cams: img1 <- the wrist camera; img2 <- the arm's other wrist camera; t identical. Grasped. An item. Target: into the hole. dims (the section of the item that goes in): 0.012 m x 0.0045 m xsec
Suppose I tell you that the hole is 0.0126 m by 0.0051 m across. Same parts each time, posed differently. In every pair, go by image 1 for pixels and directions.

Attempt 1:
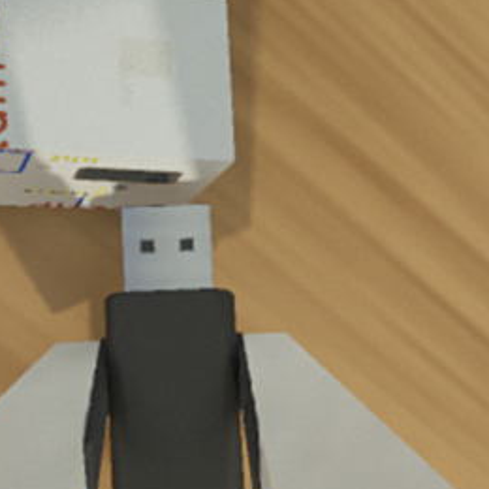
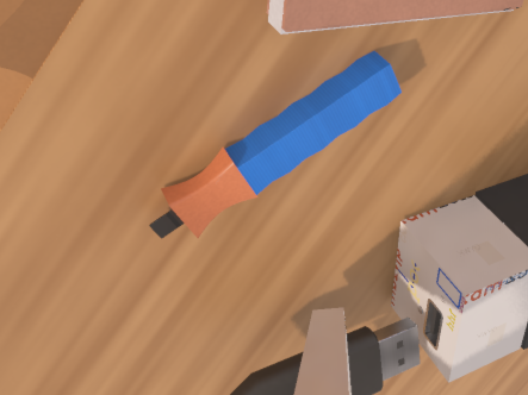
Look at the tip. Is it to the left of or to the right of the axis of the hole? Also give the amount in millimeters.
Right, 5 mm
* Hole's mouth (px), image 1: (128, 175)

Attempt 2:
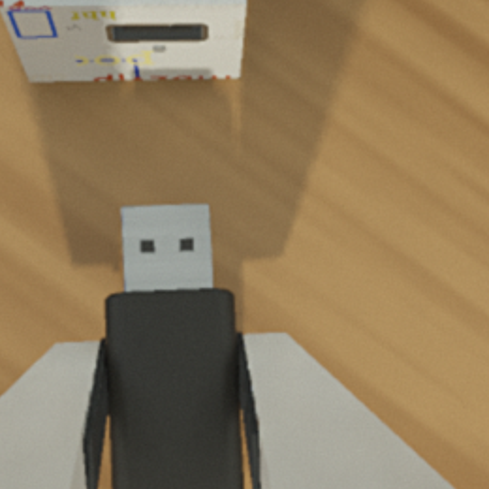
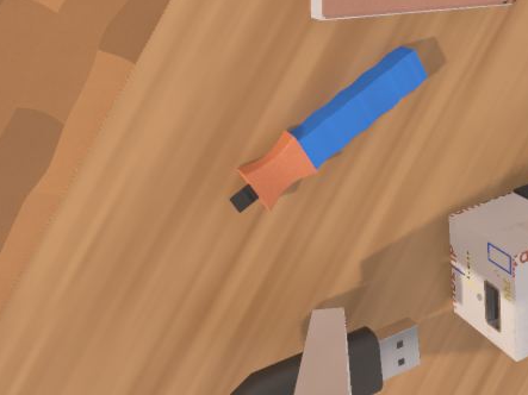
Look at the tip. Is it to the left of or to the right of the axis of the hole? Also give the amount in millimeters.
0 mm
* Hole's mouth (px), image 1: (157, 32)

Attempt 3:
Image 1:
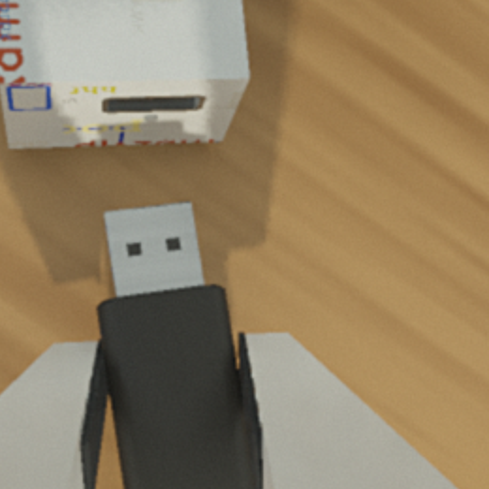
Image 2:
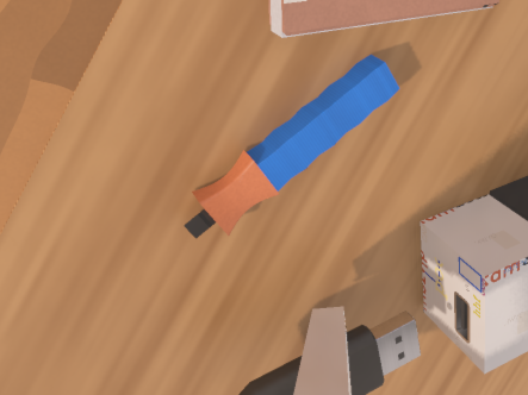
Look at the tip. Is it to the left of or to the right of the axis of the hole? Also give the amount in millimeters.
Left, 2 mm
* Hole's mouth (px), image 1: (153, 104)

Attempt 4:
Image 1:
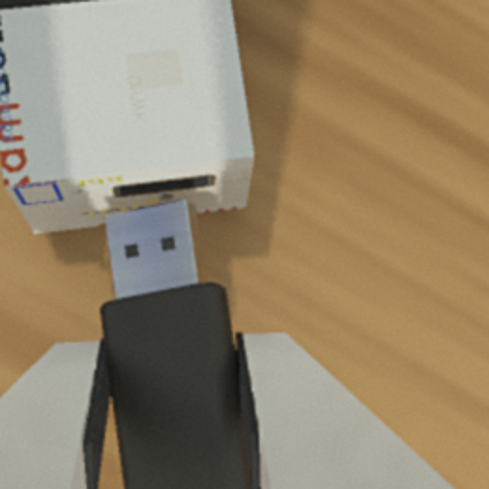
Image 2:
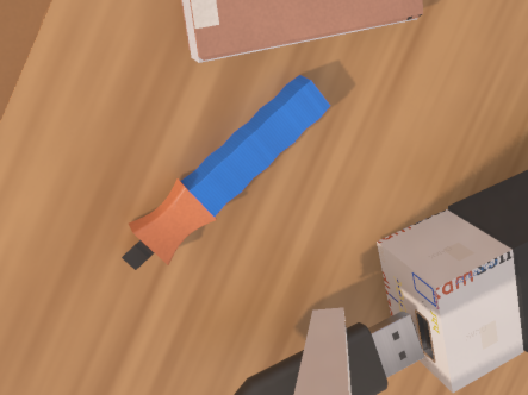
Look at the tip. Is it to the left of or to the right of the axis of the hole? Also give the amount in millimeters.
Left, 2 mm
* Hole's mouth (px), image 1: (164, 185)
